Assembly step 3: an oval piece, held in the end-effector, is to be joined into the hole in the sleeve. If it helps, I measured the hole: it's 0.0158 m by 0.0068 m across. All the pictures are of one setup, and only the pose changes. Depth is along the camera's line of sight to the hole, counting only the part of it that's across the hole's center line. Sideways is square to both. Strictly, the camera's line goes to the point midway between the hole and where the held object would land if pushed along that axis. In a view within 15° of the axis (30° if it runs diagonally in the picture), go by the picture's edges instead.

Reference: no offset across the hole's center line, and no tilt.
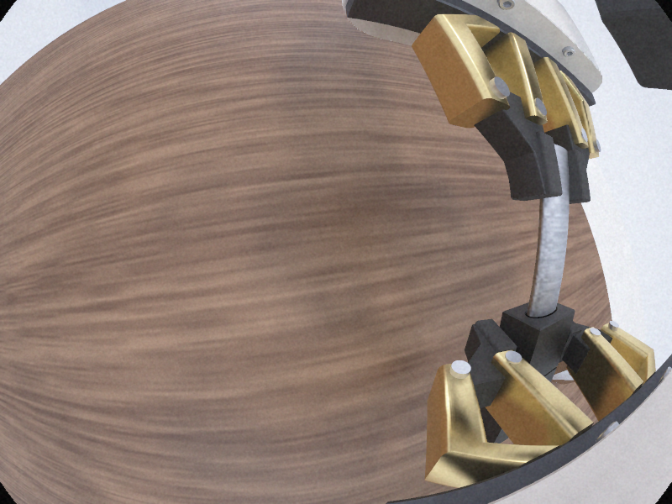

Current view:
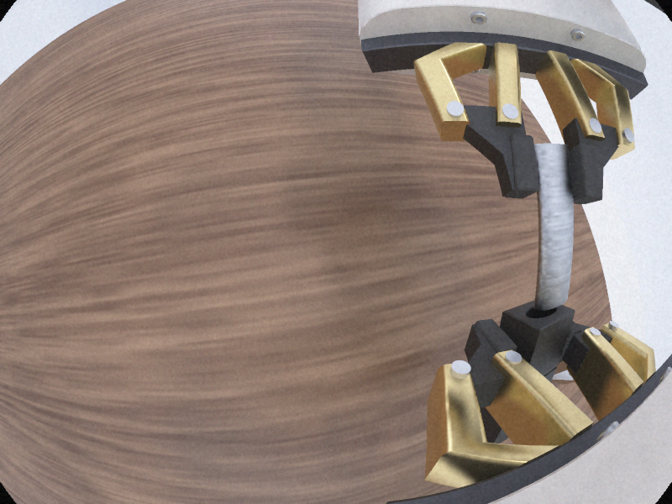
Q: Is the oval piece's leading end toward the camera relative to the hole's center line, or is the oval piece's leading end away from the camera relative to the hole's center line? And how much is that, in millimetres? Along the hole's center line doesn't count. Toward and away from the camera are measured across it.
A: away, 5.0 mm

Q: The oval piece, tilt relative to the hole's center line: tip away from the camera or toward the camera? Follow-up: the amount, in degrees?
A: away, 7.8°

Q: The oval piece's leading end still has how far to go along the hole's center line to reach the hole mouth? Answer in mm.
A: 1.3 mm

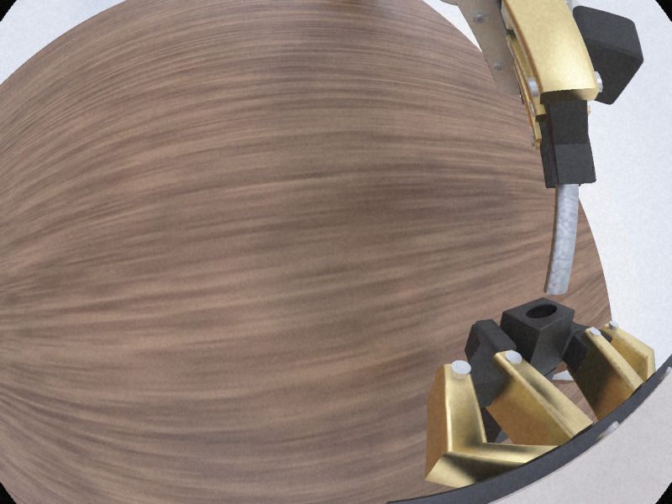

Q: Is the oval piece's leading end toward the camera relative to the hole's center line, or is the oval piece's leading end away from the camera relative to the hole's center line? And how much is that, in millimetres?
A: away, 4.8 mm

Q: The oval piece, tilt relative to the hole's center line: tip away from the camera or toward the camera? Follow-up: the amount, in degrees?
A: toward, 5.4°

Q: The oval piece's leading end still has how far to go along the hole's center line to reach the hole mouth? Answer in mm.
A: 5.4 mm

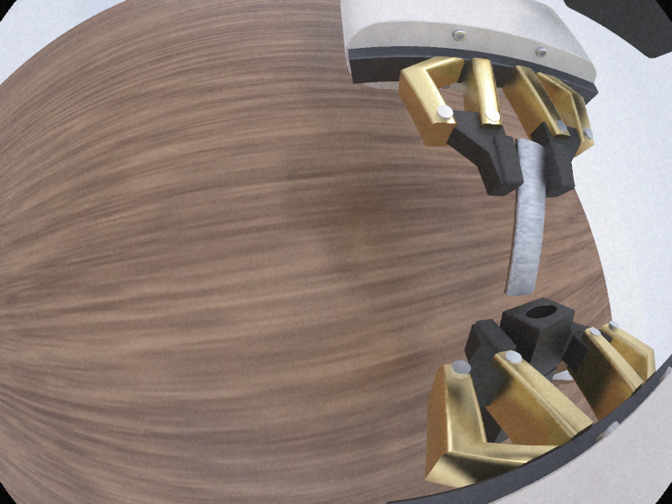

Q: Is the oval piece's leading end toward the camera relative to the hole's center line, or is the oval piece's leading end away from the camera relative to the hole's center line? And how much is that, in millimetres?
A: away, 5.4 mm

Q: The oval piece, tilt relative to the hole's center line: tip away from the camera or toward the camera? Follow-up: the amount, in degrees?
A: toward, 3.0°

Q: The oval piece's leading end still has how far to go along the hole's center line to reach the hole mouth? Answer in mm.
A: 2.8 mm
